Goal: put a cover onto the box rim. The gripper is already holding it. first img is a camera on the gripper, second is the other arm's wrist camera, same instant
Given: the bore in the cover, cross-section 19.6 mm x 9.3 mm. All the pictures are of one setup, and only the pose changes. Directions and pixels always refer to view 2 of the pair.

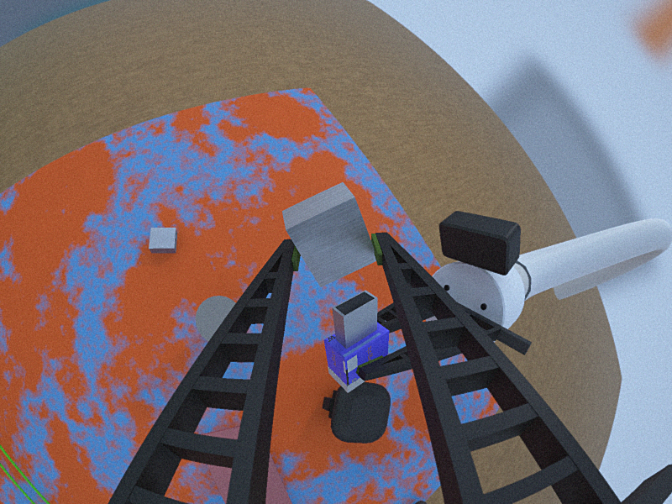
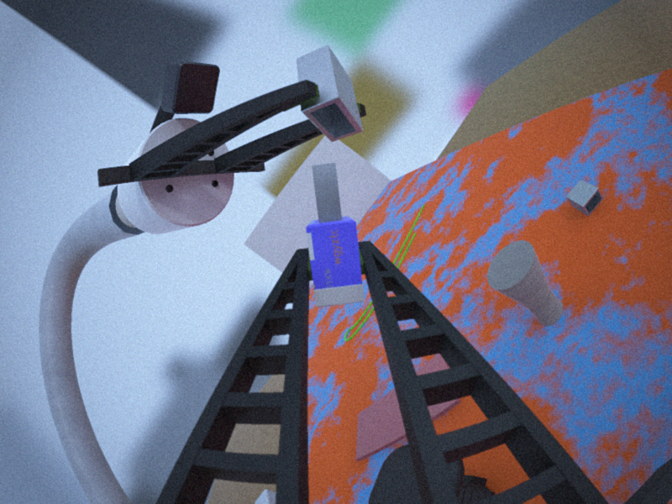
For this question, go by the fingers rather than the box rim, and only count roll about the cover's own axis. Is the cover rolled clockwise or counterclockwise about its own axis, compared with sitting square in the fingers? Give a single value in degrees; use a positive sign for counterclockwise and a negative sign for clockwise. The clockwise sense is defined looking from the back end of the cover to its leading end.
13
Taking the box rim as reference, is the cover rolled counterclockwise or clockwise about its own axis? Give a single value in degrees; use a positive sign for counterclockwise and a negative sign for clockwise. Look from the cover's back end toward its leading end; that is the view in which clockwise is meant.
-23
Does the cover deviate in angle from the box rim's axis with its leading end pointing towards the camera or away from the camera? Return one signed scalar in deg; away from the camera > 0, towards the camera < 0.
-20
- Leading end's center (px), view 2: x=334, y=122
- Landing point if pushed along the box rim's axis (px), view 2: x=340, y=165

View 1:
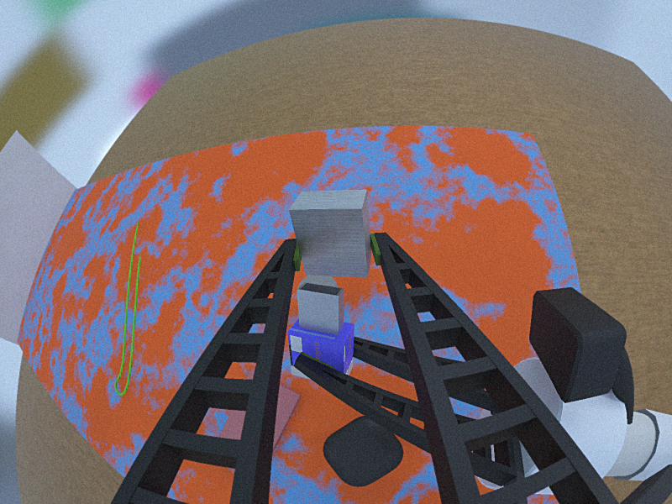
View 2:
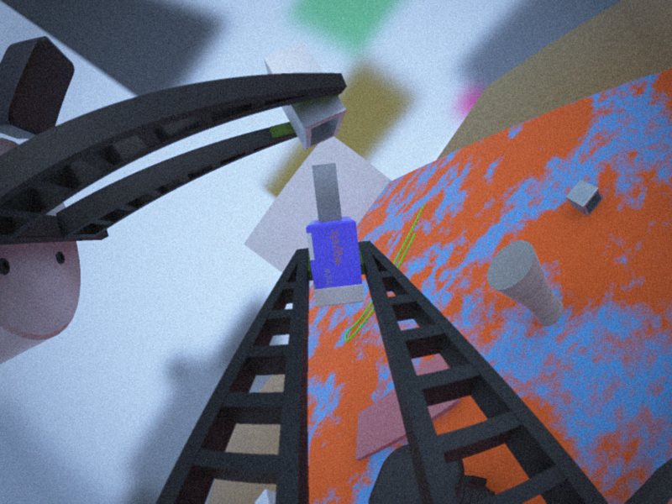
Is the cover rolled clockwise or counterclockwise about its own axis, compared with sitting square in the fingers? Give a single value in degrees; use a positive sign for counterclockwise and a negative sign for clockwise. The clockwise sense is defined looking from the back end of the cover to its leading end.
-14
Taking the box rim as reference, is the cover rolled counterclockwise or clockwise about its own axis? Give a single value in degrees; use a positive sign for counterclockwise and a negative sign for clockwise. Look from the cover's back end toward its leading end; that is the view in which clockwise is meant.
5
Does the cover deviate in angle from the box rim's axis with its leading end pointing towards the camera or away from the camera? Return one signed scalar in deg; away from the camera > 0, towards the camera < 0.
-1
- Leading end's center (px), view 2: x=323, y=132
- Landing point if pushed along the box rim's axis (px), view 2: x=327, y=164

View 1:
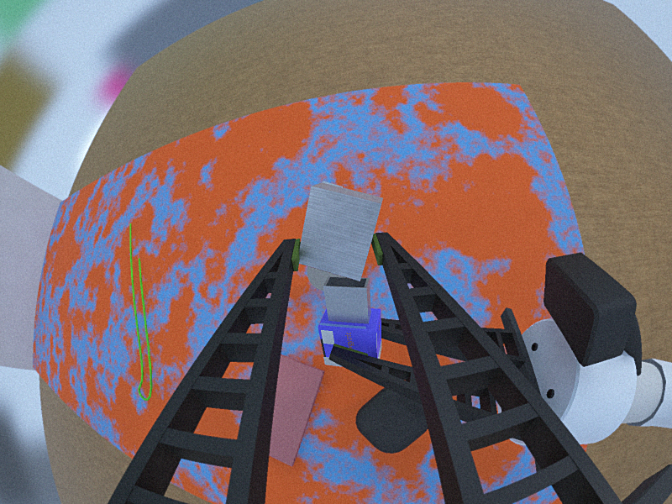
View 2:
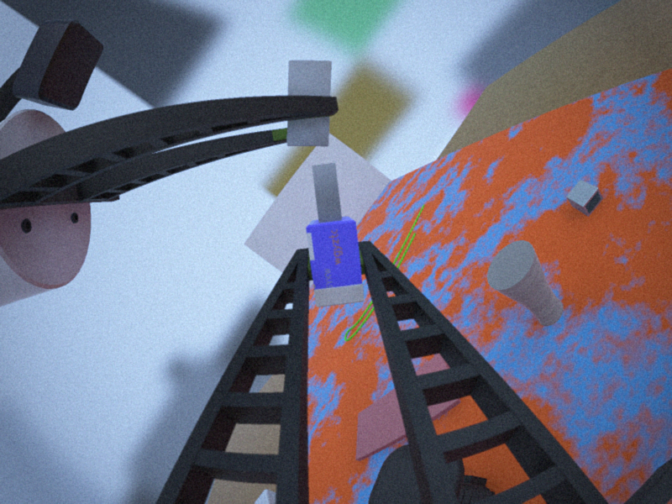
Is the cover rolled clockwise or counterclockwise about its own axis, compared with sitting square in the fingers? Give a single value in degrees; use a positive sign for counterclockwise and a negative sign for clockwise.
-14
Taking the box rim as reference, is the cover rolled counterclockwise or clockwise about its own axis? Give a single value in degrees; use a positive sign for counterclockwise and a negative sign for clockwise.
2
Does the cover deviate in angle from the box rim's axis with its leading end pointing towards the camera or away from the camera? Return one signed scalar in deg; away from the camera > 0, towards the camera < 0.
17
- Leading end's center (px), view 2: x=308, y=143
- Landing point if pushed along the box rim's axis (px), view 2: x=311, y=170

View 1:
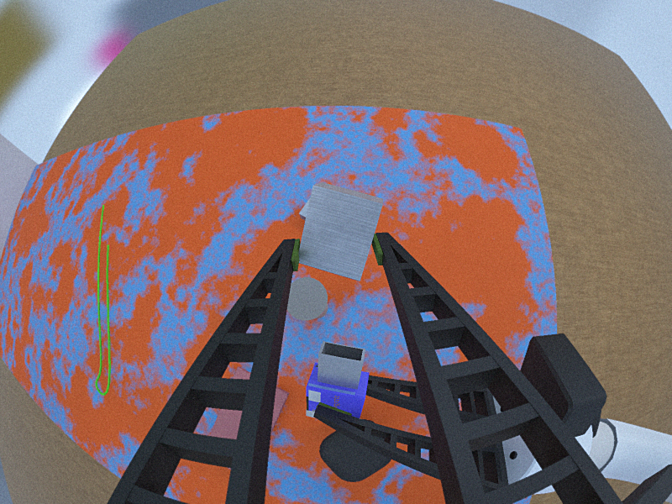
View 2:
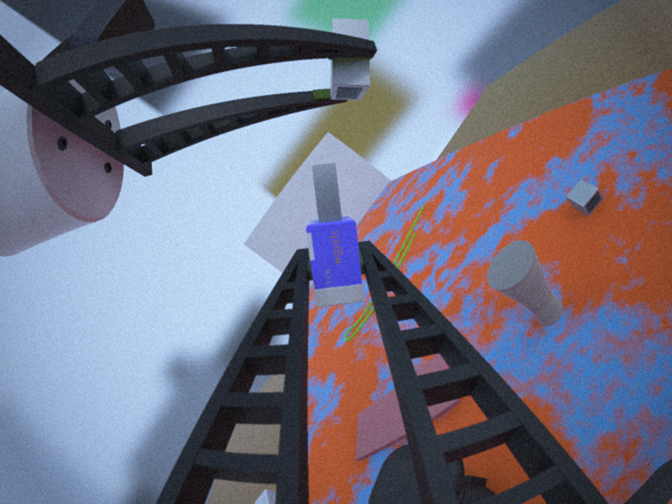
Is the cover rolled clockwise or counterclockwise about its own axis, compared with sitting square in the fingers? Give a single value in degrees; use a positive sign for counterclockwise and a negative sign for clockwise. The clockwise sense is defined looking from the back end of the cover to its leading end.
-12
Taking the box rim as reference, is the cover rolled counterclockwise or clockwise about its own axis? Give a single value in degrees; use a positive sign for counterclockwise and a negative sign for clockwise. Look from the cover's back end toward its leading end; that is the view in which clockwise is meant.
0
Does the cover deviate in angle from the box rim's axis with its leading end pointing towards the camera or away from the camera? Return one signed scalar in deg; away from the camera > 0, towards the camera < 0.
8
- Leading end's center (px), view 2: x=348, y=93
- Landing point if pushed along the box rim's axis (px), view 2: x=357, y=167
